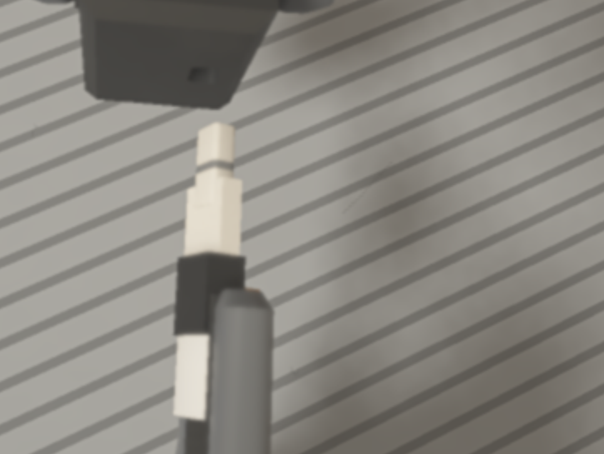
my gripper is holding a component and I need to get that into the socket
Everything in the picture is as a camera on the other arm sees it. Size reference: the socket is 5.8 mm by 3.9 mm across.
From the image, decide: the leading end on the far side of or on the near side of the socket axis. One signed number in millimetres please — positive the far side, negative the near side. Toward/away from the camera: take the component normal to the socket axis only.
2.3
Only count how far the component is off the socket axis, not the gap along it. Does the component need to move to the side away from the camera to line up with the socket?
No
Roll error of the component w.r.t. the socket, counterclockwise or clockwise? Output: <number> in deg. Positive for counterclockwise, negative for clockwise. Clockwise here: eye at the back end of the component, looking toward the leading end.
-23
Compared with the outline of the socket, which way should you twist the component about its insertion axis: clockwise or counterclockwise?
Twist it counterclockwise.
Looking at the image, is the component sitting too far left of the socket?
No
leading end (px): (216,129)
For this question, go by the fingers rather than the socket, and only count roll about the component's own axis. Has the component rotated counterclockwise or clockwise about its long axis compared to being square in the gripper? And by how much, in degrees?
clockwise, 20°
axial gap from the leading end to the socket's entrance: 6.7 mm
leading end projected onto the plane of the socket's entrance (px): (218,82)
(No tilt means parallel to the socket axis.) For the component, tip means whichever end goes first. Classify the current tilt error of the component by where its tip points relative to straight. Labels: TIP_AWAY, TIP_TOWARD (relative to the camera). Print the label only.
TIP_AWAY
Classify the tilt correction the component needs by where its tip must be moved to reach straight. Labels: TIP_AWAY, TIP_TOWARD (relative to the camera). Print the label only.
TIP_TOWARD
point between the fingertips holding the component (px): (224,296)
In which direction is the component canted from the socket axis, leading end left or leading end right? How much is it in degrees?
0°
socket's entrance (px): (203,75)
